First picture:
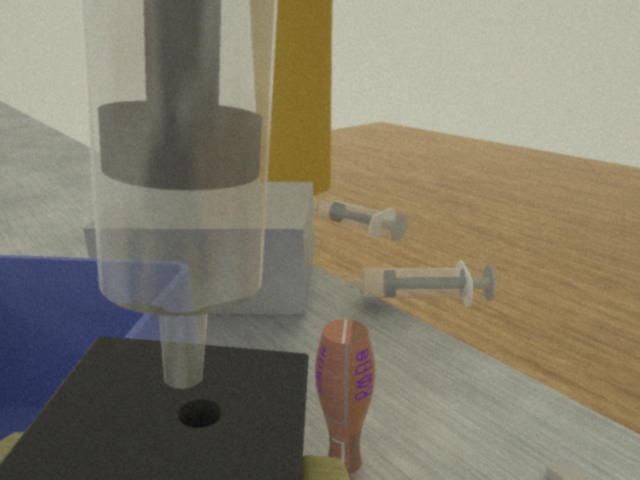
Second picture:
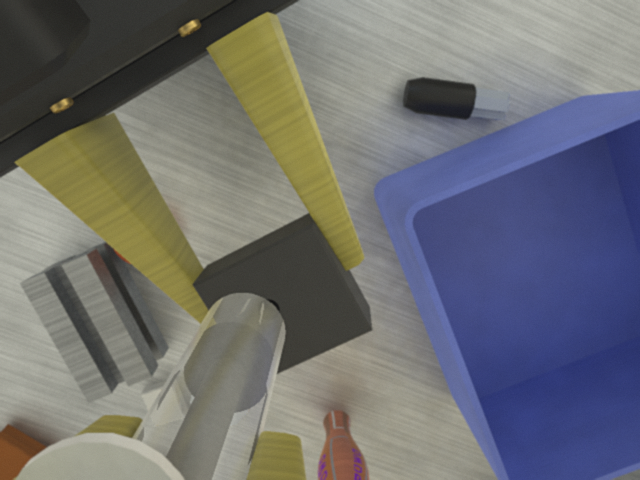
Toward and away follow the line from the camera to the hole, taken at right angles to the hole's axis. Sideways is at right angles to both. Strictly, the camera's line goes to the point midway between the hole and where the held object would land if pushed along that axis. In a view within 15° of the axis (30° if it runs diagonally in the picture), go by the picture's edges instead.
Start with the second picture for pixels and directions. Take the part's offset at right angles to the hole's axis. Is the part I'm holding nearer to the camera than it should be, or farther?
It's nearer than it should be.
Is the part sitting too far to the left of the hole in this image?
Yes
